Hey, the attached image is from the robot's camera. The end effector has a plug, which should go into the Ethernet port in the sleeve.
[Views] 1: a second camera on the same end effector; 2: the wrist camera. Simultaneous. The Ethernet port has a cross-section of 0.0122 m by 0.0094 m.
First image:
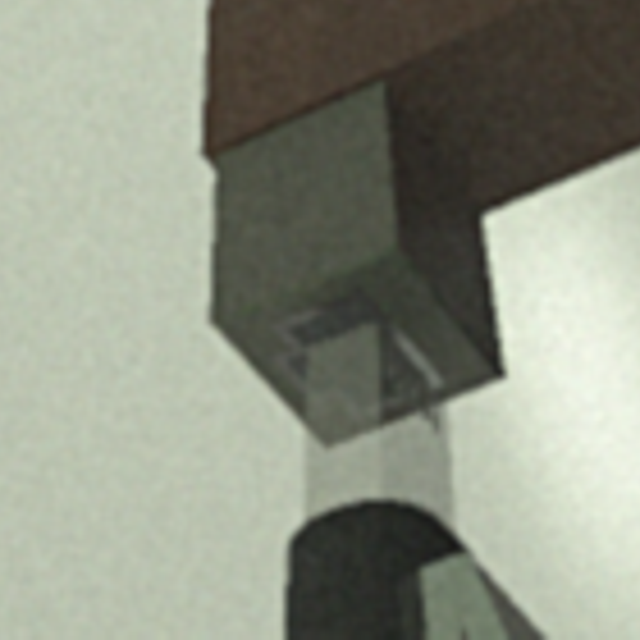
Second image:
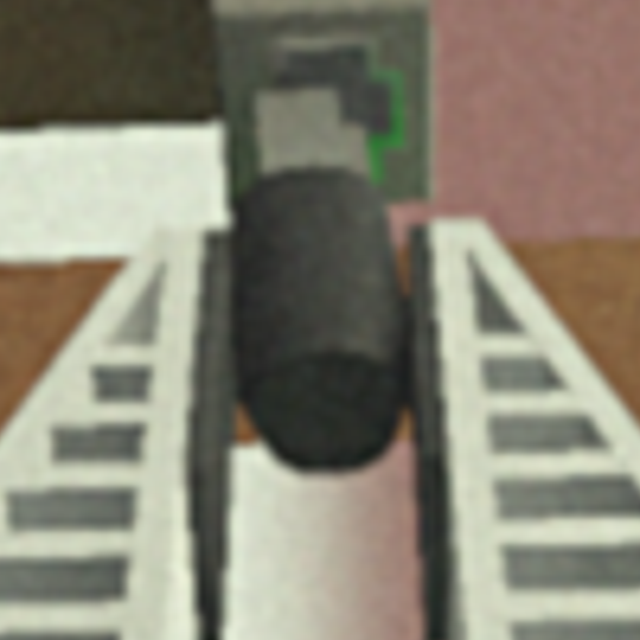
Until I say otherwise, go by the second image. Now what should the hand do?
Tilt the plug's back end 2° left, pivoting on its leading end. Move the plug 2.6 mm right and 1.7 mm closer to the camera. Then guide it straight in.
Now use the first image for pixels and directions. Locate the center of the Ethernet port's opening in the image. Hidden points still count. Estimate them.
x=359, y=354
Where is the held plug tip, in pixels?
x=378, y=374
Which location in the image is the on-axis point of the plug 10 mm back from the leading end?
x=381, y=491
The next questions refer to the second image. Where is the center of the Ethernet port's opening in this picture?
x=326, y=111
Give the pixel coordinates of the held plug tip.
x=297, y=151
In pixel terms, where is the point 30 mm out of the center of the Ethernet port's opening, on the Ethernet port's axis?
x=336, y=291
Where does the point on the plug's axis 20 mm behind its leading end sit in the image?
x=312, y=273
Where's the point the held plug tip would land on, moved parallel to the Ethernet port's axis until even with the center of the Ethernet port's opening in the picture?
x=297, y=129
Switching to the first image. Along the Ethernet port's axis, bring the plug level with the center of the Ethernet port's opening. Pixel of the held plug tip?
x=375, y=332
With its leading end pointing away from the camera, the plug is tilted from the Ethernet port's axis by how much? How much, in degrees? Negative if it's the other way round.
-1
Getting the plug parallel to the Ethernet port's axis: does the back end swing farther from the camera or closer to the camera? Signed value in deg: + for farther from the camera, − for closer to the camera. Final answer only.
-1
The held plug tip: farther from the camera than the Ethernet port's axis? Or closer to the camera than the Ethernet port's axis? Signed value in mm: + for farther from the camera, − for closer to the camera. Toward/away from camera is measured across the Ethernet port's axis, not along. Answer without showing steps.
-2.7
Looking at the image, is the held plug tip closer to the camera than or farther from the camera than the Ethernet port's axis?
closer
